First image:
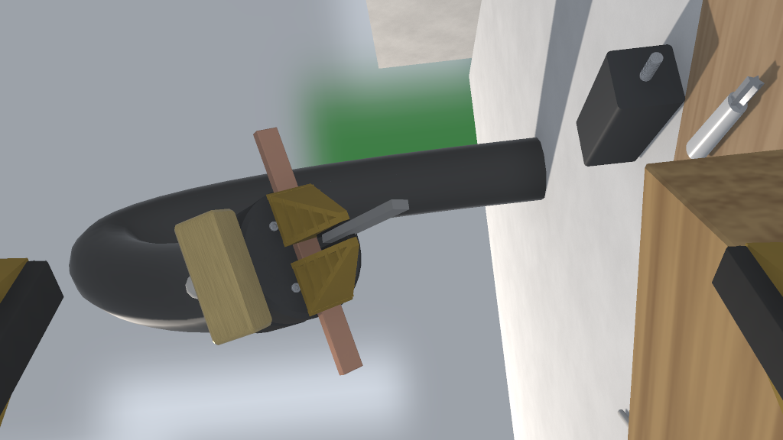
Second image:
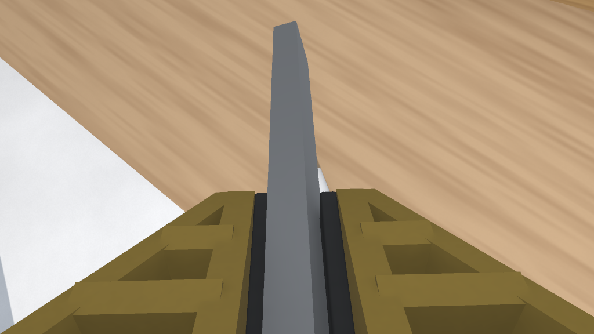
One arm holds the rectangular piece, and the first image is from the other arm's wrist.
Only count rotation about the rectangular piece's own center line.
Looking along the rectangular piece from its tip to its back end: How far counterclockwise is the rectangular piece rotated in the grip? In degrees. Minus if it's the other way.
-15
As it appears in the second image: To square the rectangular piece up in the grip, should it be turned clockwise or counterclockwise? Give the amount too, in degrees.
Clockwise, 15 deg
